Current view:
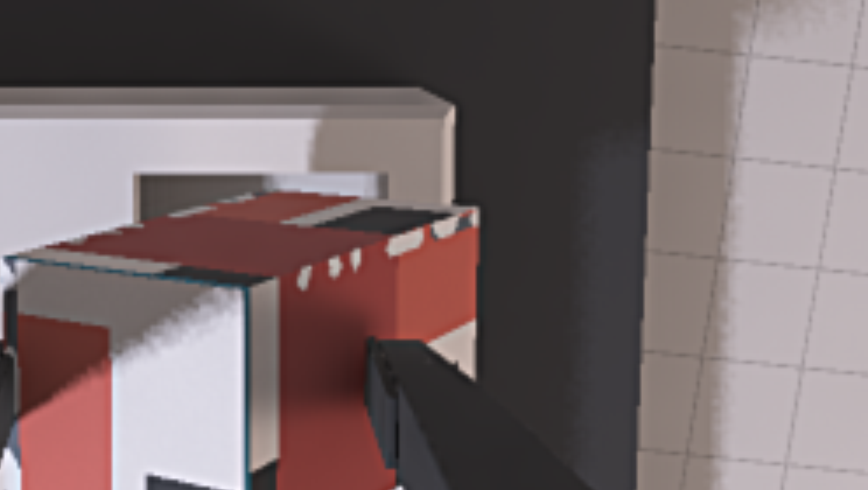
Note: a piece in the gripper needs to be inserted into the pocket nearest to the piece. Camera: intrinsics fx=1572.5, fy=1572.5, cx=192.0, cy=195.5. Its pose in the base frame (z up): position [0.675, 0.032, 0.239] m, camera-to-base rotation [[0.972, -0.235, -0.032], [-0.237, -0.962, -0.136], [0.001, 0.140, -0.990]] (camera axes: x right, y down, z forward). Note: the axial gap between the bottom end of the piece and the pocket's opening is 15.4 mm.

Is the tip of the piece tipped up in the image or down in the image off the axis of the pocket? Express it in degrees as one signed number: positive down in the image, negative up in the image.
-1
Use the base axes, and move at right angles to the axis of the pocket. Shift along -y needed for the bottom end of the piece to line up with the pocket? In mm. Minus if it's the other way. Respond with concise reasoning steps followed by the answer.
Move right ≈ -13.7 mm, along [0.97, -0.24, 0.00]
Move down in the image ≈ 1.7 mm, along [-0.24, -0.97, 0.00]
y: -13.7 × -0.24 + 1.7 × -0.97 = 1.6 mm
Final answer: -1.6
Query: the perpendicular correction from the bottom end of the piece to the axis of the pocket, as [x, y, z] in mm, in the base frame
[-13.7, 1.6, 0.0]
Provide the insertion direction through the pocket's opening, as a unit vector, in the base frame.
[0.00, 0.00, -1.00]
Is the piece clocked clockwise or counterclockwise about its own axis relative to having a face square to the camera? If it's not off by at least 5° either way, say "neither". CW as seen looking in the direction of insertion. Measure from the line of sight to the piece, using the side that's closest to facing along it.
clockwise
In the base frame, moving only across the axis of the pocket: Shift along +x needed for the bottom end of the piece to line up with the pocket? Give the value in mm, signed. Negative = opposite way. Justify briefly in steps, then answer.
Move right ≈ -13.7 mm, along [0.97, -0.24, 0.00]
Move down in the image ≈ 1.7 mm, along [-0.24, -0.97, 0.00]
x: -13.7 × 0.97 + 1.7 × -0.24 = -13.7 mm
Final answer: -13.7
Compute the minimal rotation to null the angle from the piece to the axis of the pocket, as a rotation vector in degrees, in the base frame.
[7, 32, 0]
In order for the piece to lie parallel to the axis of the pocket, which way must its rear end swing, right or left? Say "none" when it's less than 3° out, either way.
right
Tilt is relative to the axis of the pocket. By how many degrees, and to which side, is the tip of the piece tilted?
33° to the right
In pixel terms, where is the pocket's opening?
(259, 299)
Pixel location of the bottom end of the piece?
(368, 310)
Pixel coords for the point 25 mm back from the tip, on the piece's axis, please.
(273, 351)
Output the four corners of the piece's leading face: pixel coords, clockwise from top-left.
(270, 188), (478, 207), (472, 439), (270, 403)
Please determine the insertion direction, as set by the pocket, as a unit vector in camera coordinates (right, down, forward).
[0.00, -0.14, 0.99]
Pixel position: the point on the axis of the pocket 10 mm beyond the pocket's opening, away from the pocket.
(263, 314)
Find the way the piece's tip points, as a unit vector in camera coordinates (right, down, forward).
[0.55, -0.13, 0.83]
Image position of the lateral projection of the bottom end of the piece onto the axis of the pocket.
(264, 323)
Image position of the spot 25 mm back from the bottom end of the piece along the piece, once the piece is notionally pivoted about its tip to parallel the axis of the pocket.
(393, 356)
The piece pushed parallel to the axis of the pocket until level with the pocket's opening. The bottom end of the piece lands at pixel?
(356, 287)
